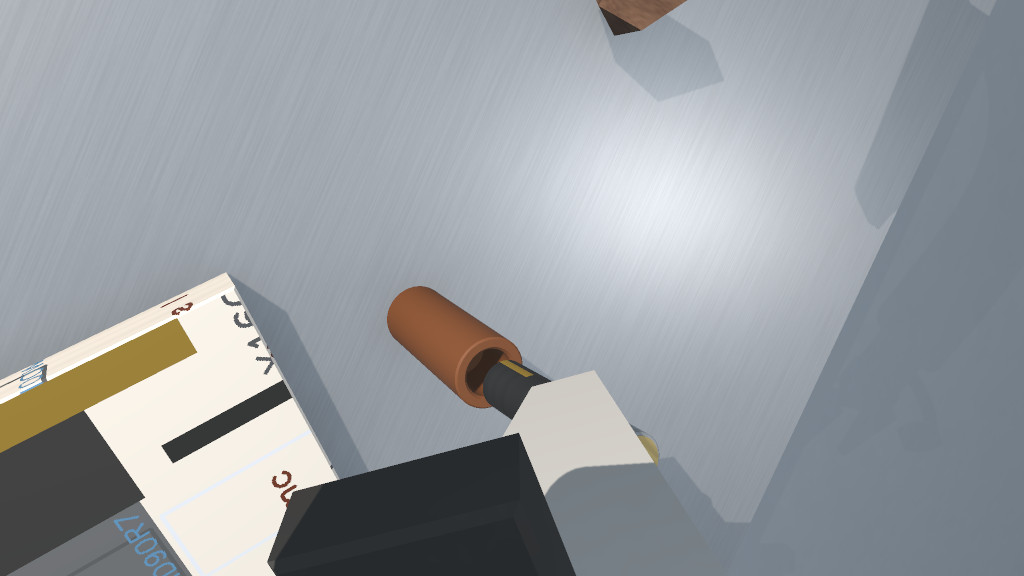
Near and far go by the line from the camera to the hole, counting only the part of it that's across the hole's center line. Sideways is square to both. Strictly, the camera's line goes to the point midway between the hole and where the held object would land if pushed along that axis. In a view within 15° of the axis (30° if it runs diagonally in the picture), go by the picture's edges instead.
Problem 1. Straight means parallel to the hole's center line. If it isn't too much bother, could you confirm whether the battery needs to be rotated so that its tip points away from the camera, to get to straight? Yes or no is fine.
No

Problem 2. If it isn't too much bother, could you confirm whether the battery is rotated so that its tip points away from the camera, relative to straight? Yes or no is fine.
Yes

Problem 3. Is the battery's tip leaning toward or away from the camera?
It's leaning away from the camera.

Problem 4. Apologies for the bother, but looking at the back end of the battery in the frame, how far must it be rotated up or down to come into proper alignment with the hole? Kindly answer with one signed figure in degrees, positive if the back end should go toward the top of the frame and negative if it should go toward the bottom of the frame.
-3°

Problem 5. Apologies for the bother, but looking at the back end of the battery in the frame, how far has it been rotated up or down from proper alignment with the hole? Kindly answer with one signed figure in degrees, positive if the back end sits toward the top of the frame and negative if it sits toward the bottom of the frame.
+3°
